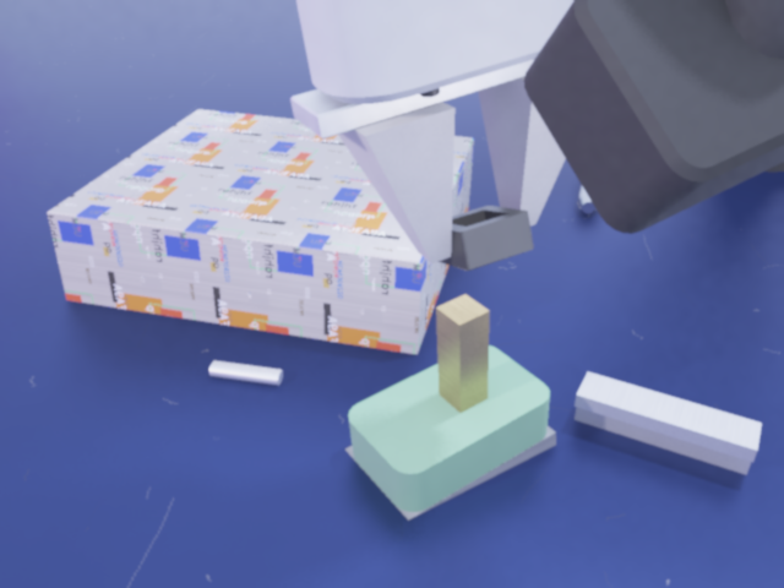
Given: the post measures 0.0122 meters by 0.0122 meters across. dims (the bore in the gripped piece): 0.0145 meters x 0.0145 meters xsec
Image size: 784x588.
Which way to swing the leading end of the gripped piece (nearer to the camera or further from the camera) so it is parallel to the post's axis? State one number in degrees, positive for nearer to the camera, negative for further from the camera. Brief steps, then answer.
If it were straight, the gripped piece would be seen about 58° from end-on
It's seen about 76° from end-on
Its back end leans 76 - 58 = 18° further from the camera, so its leading end points nearer to the camera
Final answer: -18

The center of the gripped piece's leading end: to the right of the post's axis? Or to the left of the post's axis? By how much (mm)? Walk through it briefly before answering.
Leading end at (482,254), post at (462,309)
Gap along the axis ≈ 25.4 mm
Pushed straight on, it lands at (481,324)
Its miss has a component of 18.8 px to the right
Scale that way ≈ 3.16 px/mm
Offset = 18.8 / 3.16 = 5.9 mm
Final answer: Right, 5.9 mm

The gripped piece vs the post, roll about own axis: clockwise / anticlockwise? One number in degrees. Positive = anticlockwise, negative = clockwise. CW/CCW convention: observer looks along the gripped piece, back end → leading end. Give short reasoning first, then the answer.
Across its leading end, its midline runs from (448,265) to (514,244)
Matched to the post, that would run from (451,266) to (511,244)
So it's rolled about 7° clockwise
Final answer: -7

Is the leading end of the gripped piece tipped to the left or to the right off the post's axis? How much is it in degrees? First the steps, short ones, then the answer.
Leading end at (482,254)
10 mm back along its center line: (476,222)
If it were straight, that would be at (482,225)
The difference has a component of 6.1 px to the left
At about 3.47 px/mm, that's 6.1 / 3.47 = 1.8 mm
Its back end leans asin(1.8 / 10) = 10° that way, so its leading end points to the right
Final answer: Right, 10 degrees

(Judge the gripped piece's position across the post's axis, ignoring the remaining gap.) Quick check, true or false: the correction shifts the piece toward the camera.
False

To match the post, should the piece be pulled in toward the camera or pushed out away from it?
Pushed out
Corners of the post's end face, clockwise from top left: (436,307), (465,294), (489,310), (459,325)
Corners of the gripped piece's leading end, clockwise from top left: (431,260), (494,240), (535,249), (468,271)
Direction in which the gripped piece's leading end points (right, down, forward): [0.20, 0.94, 0.28]
